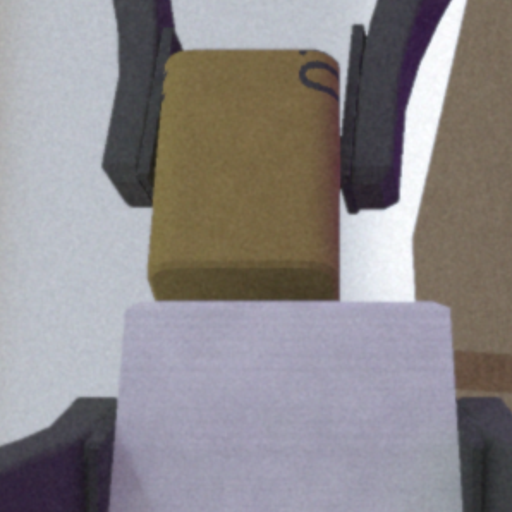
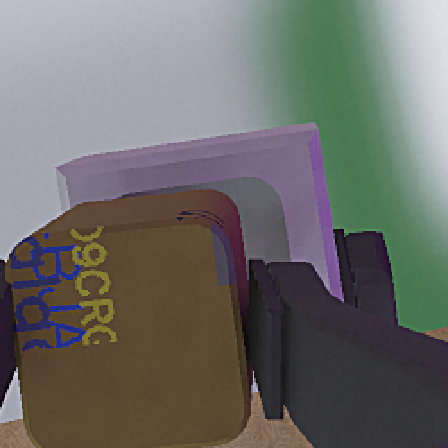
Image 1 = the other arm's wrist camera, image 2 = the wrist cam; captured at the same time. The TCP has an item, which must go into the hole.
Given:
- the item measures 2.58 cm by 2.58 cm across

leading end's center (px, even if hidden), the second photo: (156, 285)
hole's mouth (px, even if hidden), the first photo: (286, 356)

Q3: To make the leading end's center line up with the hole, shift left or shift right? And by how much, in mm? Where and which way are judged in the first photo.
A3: 5.6 mm right

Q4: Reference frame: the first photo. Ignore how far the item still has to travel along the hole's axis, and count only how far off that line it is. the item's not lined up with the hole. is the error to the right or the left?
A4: to the left
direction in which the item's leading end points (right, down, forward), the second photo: [0.11, -0.04, 0.99]

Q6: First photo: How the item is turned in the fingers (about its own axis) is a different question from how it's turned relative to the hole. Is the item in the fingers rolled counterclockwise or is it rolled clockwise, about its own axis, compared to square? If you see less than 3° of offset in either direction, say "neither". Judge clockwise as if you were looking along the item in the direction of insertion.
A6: counterclockwise
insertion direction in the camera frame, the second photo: [0.13, -0.04, 0.99]

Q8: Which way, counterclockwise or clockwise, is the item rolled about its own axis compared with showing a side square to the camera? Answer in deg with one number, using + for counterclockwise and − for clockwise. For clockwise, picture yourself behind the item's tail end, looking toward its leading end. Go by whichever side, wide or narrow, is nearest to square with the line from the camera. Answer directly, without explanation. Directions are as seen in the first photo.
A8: -5.5
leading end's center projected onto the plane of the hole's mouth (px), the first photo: (245, 358)
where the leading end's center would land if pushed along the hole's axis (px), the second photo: (161, 277)
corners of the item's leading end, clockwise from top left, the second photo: (61, 209), (231, 190), (252, 362), (82, 379)

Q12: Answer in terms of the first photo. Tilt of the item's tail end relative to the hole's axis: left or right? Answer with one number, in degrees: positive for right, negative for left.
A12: +0.9

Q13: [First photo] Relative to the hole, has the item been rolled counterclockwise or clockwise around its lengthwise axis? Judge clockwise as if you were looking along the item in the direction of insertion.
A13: clockwise
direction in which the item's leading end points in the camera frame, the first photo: [-0.02, 0.89, -0.45]
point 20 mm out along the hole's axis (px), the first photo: (287, 229)
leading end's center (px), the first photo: (247, 309)
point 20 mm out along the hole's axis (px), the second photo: (188, 301)
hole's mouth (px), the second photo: (199, 275)

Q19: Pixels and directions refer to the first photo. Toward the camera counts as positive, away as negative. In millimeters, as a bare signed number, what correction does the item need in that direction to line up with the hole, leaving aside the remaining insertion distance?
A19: 0.8
